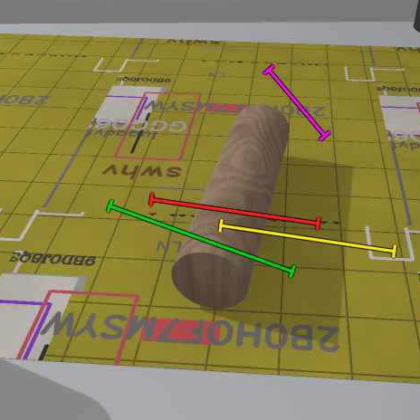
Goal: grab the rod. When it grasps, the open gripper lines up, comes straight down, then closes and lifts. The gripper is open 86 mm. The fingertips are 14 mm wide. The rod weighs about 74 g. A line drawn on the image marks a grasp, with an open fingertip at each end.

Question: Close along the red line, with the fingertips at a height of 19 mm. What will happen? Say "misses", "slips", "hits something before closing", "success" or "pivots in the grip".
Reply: success
